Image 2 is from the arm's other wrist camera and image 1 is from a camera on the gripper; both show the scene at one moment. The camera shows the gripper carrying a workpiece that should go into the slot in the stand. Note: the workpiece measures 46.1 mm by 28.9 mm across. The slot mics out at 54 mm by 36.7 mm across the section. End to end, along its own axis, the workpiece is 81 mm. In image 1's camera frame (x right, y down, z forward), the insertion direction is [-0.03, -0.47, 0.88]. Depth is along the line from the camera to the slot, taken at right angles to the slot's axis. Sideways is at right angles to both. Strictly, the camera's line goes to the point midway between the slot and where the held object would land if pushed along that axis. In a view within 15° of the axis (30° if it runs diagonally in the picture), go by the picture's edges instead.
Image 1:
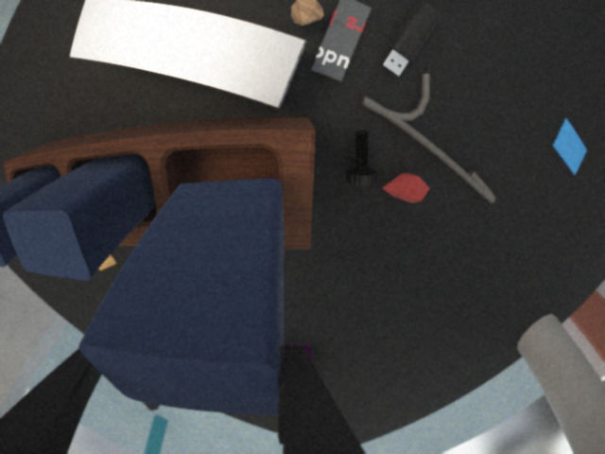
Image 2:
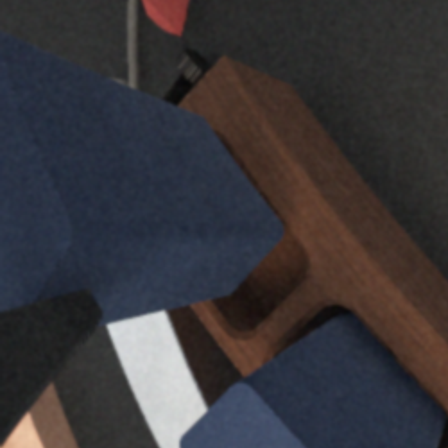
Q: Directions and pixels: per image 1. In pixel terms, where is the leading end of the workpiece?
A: x=230, y=210

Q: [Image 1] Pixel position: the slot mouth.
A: x=220, y=188

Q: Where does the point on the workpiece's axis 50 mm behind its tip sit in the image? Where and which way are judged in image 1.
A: x=204, y=295

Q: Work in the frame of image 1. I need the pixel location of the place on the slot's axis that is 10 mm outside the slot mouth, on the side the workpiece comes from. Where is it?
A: x=214, y=196

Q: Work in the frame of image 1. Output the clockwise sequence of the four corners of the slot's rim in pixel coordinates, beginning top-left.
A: x=161, y=152, x=278, y=148, x=279, y=224, x=173, y=223

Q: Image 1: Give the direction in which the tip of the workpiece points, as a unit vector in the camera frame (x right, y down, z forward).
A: [-0.04, -0.55, 0.84]

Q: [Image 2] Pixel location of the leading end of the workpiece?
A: x=208, y=204

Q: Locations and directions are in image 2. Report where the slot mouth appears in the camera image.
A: x=221, y=235

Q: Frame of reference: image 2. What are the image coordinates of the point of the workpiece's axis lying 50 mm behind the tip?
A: x=92, y=192

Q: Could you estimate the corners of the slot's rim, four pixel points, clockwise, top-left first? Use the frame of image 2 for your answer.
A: x=212, y=125, x=314, y=269, x=239, y=343, x=145, y=205

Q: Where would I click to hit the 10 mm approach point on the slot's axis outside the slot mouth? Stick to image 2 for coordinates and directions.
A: x=202, y=238

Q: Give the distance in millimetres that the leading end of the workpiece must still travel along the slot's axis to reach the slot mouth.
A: 8.8 mm

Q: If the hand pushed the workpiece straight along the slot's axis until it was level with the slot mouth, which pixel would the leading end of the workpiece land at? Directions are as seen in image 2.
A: x=223, y=203

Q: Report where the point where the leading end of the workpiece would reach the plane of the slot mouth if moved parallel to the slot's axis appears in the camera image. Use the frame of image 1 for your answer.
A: x=234, y=202

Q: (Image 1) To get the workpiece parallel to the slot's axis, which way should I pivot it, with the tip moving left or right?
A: Right

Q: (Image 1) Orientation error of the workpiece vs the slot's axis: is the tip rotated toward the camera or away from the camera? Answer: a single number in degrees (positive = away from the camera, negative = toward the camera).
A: -4

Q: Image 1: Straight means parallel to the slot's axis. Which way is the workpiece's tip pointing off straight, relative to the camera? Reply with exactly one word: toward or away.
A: toward

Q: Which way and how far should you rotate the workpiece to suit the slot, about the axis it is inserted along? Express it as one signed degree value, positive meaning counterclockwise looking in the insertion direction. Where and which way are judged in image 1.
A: -2°

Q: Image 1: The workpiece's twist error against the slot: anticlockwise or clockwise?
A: The twist error is anticlockwise.

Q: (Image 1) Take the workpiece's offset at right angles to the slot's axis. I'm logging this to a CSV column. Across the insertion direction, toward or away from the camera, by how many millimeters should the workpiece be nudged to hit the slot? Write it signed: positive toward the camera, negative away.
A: 2.7

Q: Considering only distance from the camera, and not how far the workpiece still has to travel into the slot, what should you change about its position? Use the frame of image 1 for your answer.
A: Move it closer to the camera

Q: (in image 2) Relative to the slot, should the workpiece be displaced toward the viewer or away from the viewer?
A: Away from the viewer

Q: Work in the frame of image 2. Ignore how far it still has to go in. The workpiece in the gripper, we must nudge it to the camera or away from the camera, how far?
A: Away from the camera, 2.3 mm.

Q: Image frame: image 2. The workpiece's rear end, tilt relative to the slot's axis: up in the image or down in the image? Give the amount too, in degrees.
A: Up, 4°

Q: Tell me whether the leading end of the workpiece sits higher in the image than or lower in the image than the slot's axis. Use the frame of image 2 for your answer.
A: Higher

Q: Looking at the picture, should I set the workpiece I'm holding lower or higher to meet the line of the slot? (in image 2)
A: lower
